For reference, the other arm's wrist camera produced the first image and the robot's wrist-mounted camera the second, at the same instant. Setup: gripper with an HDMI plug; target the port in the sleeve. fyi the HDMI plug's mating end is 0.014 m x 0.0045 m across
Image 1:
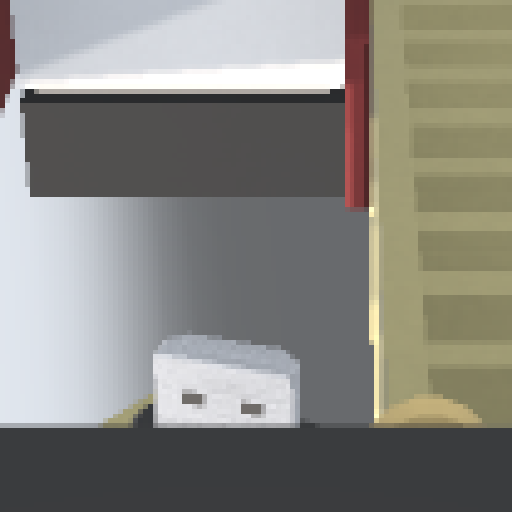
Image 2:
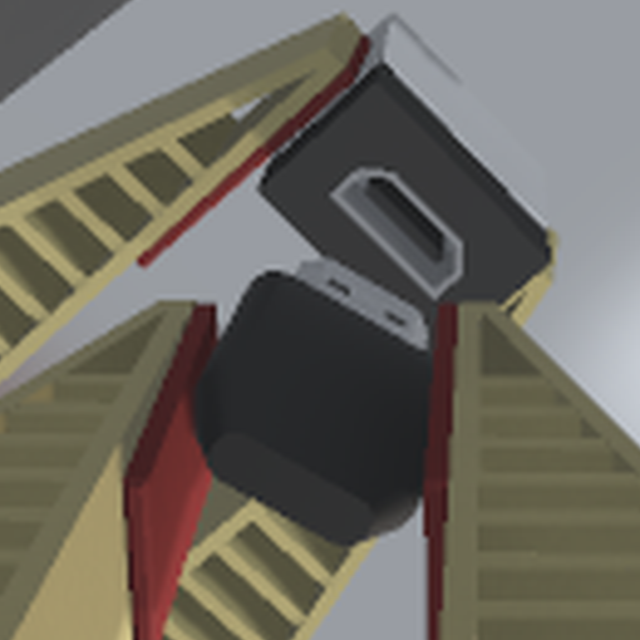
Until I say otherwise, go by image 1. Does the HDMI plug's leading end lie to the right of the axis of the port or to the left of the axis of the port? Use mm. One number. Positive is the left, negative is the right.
-2.3

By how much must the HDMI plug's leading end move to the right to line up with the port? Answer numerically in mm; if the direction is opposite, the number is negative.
-2.3

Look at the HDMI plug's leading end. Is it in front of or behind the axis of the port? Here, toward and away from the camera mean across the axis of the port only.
in front

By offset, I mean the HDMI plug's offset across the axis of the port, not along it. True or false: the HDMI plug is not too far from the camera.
True

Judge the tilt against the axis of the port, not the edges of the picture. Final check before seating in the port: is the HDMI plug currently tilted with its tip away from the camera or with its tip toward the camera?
It is tilted with its tip 8° away from the camera.

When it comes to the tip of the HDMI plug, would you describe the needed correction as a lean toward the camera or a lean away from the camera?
Toward

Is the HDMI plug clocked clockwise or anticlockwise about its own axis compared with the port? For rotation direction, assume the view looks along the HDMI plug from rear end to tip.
anticlockwise

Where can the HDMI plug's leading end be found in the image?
(229, 352)

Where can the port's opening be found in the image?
(195, 136)

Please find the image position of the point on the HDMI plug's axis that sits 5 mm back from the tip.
(230, 396)

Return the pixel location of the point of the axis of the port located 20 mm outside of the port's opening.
(202, 306)

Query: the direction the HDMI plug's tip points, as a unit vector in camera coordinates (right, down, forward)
[0.00, -0.94, -0.34]

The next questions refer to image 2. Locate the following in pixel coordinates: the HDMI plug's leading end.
(363, 300)

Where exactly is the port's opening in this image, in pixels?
(405, 227)

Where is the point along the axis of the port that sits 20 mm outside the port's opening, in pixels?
(396, 292)

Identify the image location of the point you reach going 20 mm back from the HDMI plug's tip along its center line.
(324, 403)

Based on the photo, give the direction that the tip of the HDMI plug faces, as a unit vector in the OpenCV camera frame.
[0.10, -0.44, 0.89]

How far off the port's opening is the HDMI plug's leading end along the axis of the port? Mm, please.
24.4 mm

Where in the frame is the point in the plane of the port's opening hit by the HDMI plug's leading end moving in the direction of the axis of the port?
(378, 221)

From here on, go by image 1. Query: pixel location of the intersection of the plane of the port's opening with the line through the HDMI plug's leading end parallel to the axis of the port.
(221, 146)
